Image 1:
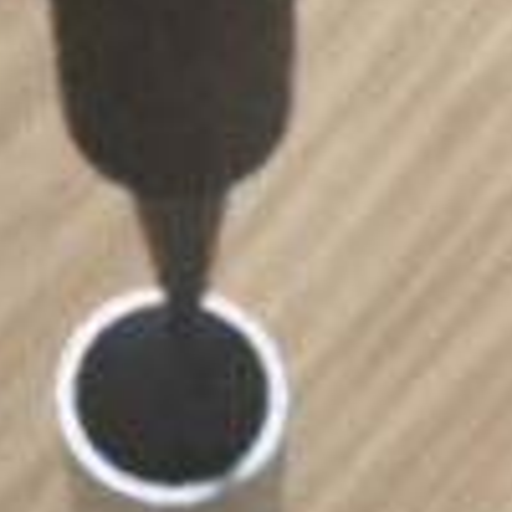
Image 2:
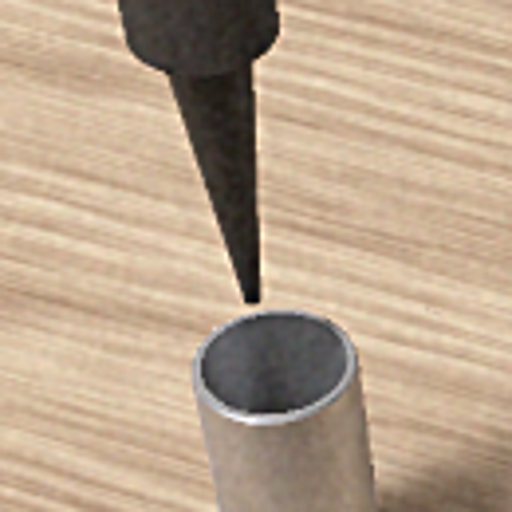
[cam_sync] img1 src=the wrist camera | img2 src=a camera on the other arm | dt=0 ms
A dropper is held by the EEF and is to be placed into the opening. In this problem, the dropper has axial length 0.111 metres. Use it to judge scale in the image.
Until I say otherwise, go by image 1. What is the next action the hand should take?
It's lined up and straight, so guide it straight in.
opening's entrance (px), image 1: [171, 392]
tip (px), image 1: [185, 334]
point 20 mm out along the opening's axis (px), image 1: [165, 293]
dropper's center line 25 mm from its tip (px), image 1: [180, 196]
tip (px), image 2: [252, 299]
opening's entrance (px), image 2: [274, 362]
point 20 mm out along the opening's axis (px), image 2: [253, 241]
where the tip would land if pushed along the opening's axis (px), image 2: [263, 356]
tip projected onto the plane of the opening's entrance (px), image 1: [187, 380]
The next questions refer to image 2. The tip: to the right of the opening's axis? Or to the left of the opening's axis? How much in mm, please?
1 mm left
